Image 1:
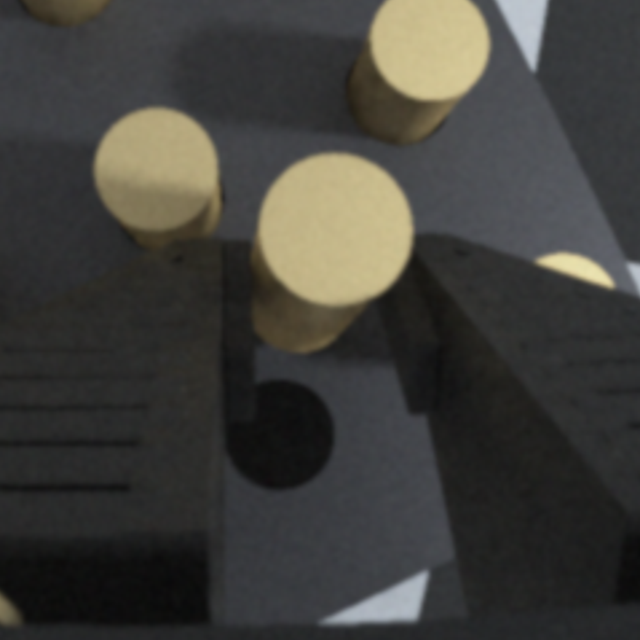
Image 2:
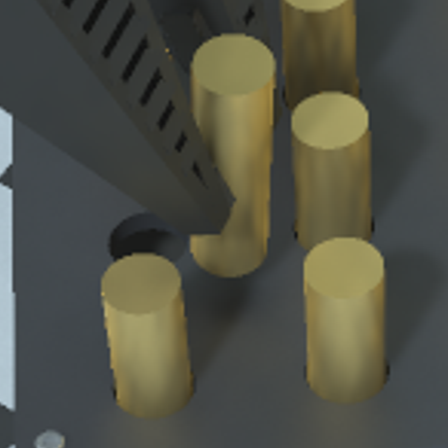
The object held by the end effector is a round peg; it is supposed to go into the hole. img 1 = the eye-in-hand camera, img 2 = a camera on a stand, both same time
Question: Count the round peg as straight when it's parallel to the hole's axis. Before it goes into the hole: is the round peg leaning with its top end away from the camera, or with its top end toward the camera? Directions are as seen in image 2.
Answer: toward
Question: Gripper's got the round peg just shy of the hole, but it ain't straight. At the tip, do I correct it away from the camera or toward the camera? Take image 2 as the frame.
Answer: Toward
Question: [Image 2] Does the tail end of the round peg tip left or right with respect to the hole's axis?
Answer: Right
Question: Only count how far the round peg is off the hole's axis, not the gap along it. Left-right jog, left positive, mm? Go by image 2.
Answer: 12.4 mm
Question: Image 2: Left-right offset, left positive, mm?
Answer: -12.4 mm
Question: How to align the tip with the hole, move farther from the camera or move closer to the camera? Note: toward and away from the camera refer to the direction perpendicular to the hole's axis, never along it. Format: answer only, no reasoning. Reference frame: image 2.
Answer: Farther
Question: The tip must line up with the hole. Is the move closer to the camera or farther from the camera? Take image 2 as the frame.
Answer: Farther
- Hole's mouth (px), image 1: (279, 435)
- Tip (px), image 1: (298, 298)
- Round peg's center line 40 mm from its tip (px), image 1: (335, 229)
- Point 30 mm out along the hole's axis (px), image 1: (291, 457)
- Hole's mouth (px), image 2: (148, 242)
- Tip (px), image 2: (229, 247)
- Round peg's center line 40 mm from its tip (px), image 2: (233, 67)
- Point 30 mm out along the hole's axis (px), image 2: (131, 105)
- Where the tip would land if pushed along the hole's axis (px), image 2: (231, 273)
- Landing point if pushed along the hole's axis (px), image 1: (295, 300)
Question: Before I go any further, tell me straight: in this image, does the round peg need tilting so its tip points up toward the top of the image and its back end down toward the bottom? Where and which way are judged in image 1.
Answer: Yes
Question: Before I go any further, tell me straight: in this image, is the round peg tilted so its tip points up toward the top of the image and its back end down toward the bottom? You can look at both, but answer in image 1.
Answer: No
